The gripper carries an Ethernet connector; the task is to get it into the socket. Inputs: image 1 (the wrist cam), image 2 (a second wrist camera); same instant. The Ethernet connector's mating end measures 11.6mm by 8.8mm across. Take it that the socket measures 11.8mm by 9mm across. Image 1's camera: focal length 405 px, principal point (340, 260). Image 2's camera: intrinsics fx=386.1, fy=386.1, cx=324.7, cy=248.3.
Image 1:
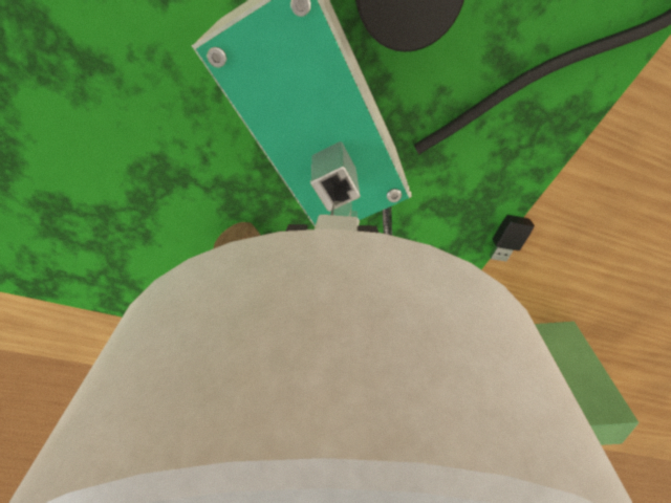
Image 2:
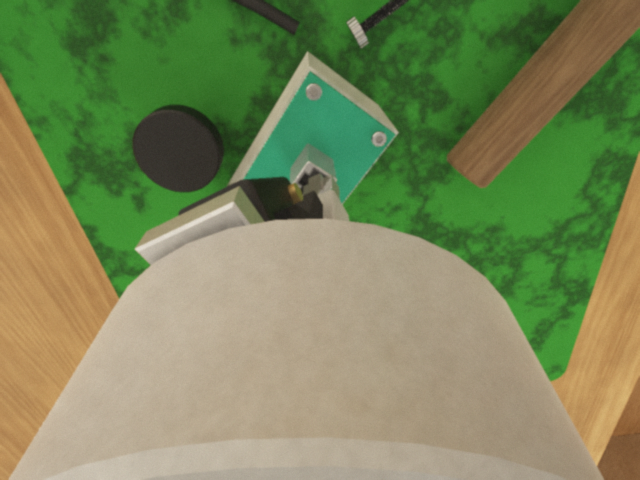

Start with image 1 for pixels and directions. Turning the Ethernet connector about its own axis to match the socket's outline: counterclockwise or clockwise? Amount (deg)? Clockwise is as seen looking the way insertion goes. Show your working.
Across its tip, its midline runs from (330, 214) to (354, 216)
Matched to the socket, that would run from (332, 220) to (353, 211)
So it's rolled about 28° clockwise
Answer: Counterclockwise, 28 deg
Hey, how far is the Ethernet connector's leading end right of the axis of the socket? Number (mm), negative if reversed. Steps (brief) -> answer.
Tip at (342, 215), socket at (335, 190)
Gap along the axis ≈ 10.8 mm
Pushed straight in, it lands at (341, 200)
Its miss has a component of 4.7 px right
Scale that way ≈ 2.58 px/mm
Offset = 4.7 / 2.58 = 1.8 mm
Answer: 1.8
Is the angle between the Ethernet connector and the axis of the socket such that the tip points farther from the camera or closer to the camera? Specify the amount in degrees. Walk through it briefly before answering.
If it were straight, the Ethernet connector would be seen about 34° from end-on
It's seen about 27° from end-on
Its tail end leans 34 - 27 = 7° closer to the camera, so its tip points farther from the camera
Answer: Farther, 7 deg
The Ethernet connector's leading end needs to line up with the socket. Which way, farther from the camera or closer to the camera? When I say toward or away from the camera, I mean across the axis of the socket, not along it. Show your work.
Image 1: tip at (342, 215), socket at (335, 190)
Image 2: tip at (321, 186), socket at (312, 185)
Let g be the gap along the axis, d the offset away from image 1's camera, and s the offset to the right in image 1
s ≈ 1.8 mm
In image 1 it looks 9.4 mm out along the axis: 0.5 g + 0.87 d - 0.01 s = 9.4
In image 2 it looks 0.7 mm out along the axis: 0.39 g - 0.45 d - 0.8 s = 0.7
Solving: g = 10.8 mm, d = 4.6 mm
Answer: Closer
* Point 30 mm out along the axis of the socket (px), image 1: (338, 236)
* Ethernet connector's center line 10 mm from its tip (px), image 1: (339, 228)
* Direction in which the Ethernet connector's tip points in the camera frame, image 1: [0.10, -0.54, 0.84]
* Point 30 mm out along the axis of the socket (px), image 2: (314, 220)
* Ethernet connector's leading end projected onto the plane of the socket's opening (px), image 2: (320, 175)
